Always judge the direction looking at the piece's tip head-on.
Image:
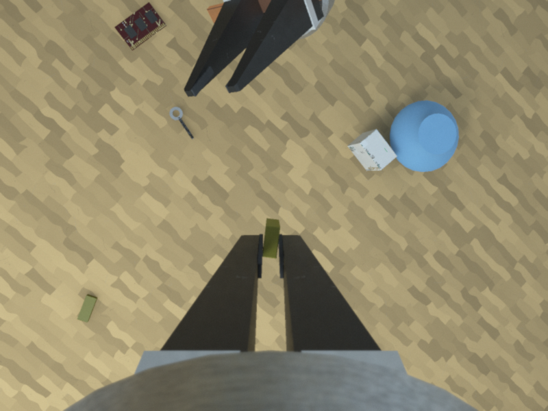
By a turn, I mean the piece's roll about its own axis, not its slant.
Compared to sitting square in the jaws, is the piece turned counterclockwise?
Yes
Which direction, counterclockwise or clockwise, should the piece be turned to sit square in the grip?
Clockwise
